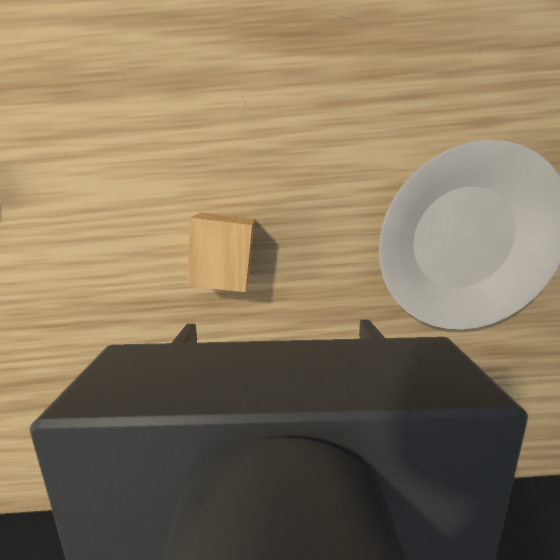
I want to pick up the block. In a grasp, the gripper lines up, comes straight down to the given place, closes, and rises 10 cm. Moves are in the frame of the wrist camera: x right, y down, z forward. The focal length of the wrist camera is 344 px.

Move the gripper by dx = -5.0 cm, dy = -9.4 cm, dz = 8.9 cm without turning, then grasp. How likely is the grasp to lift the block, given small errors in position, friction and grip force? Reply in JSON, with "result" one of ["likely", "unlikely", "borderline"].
{"result": "unlikely"}

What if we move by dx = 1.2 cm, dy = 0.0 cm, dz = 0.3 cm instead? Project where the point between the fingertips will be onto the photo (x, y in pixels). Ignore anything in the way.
(299, 329)

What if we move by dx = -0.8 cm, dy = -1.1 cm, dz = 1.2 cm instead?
(264, 307)

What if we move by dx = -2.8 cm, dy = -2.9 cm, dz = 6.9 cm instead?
(241, 277)
